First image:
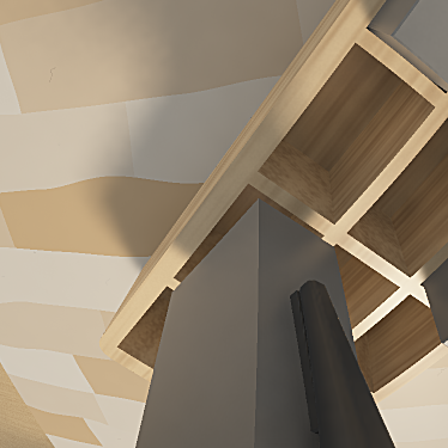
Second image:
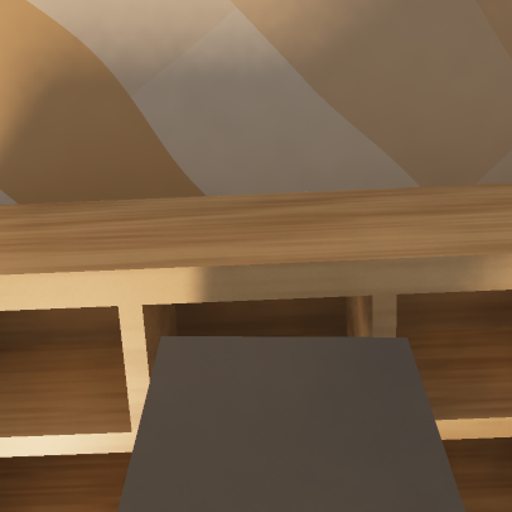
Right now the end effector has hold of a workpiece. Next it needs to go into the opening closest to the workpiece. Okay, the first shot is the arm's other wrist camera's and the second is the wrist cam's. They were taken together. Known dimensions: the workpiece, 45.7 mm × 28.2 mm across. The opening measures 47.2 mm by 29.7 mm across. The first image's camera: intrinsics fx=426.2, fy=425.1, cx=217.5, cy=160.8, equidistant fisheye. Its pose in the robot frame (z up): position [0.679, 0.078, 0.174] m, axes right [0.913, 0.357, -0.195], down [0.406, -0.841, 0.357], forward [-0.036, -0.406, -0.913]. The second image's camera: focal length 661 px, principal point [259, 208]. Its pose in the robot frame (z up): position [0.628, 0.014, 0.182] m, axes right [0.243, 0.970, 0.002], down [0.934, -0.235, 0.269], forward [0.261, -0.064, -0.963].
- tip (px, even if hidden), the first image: [249, 271]
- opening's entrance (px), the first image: [244, 259]
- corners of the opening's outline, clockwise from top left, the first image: [248, 183], [324, 235], [240, 320], [173, 277]
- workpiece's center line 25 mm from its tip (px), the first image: [247, 332]
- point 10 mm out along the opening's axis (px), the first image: [239, 276]
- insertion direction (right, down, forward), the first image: [0.20, -0.36, 0.91]
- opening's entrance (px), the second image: [260, 365]
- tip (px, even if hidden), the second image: [282, 395]
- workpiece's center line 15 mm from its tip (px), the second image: [284, 453]
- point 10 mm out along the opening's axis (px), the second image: [260, 390]
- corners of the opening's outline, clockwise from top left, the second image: [141, 304], [372, 295], [372, 422], [154, 431]
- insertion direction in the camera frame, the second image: [0.00, -0.27, 0.96]
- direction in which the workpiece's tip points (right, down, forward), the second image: [0.01, -0.41, 0.91]
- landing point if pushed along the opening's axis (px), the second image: [281, 367]
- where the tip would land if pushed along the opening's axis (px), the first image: [253, 251]

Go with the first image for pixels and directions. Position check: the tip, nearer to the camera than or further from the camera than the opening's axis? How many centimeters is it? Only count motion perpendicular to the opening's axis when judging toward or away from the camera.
nearer, 0.37 cm

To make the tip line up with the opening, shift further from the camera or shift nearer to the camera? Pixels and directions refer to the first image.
further

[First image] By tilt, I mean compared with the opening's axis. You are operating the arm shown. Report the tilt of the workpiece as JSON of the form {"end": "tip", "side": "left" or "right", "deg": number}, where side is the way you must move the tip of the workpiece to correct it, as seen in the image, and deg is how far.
{"end": "tip", "side": "right", "deg": 7}

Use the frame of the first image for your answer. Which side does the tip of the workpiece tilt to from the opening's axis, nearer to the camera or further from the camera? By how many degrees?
nearer, 4°

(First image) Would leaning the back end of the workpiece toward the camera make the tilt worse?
No

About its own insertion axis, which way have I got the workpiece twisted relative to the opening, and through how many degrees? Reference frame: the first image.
Clockwise, through 3 degrees.

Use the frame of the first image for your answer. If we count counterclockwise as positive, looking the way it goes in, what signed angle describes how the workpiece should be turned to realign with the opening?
3°

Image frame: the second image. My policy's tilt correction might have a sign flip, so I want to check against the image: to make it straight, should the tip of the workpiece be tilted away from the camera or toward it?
The tip should be tilted away from the camera.

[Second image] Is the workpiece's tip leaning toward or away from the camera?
It's leaning toward the camera.
